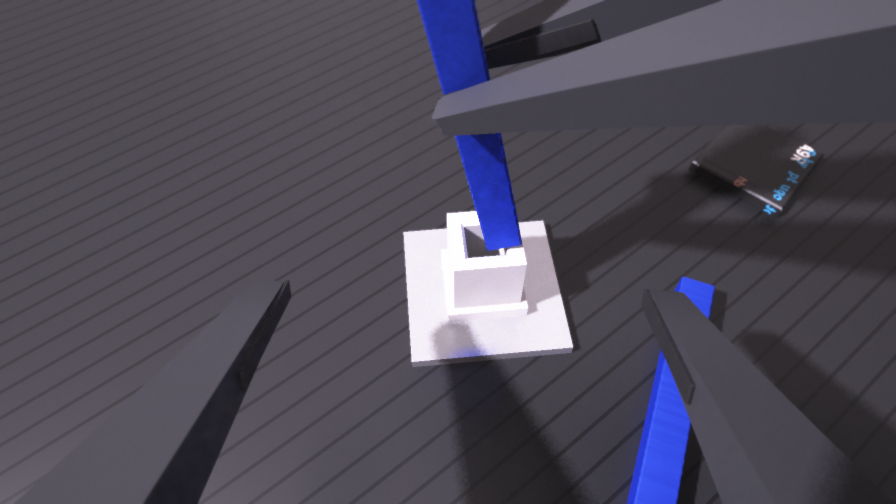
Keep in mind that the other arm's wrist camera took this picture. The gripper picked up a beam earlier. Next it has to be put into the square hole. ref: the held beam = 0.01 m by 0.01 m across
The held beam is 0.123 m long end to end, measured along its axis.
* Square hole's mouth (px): (485, 238)
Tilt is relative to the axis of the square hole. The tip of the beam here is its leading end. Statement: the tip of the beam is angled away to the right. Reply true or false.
true
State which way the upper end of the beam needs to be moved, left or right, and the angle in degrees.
Right, 12 degrees
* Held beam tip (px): (502, 234)
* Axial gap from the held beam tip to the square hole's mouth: 1 mm
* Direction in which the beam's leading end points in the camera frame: [0.22, 0.59, 0.78]
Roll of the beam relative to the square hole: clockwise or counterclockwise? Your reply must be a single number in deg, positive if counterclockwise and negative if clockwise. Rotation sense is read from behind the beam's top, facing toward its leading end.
-2
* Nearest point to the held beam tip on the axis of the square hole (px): (485, 235)
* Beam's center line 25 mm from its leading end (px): (488, 174)
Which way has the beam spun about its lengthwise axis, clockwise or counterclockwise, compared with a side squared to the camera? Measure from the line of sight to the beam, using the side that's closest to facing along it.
Clockwise
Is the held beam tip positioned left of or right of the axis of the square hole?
Right
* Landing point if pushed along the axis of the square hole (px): (502, 236)
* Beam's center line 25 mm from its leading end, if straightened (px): (508, 174)
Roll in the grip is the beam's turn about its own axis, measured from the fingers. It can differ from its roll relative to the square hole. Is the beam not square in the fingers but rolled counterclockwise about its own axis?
Yes
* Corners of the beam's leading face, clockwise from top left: (483, 223), (517, 217), (522, 244), (487, 251)
